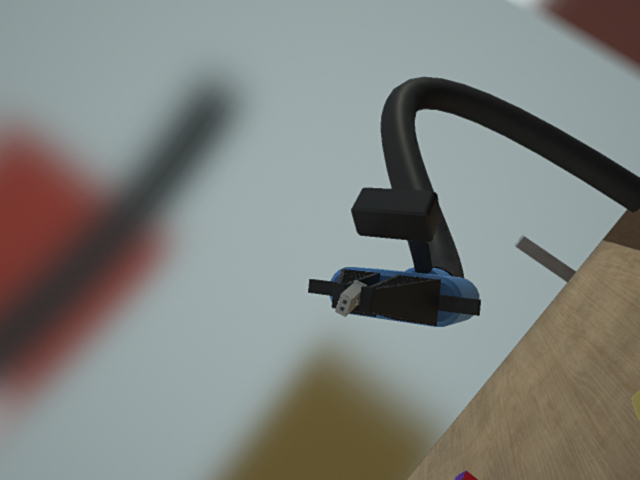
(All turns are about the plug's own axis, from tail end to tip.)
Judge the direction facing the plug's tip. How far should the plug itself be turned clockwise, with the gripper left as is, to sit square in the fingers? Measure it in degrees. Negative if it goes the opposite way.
-21
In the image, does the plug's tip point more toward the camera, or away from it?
toward
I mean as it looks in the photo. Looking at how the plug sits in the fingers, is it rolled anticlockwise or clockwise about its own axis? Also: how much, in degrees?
clockwise, 21 degrees
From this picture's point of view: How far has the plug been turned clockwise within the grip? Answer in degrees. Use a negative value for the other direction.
21
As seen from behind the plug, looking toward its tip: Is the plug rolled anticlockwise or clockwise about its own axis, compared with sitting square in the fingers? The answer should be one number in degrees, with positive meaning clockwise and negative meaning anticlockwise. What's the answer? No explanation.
-21
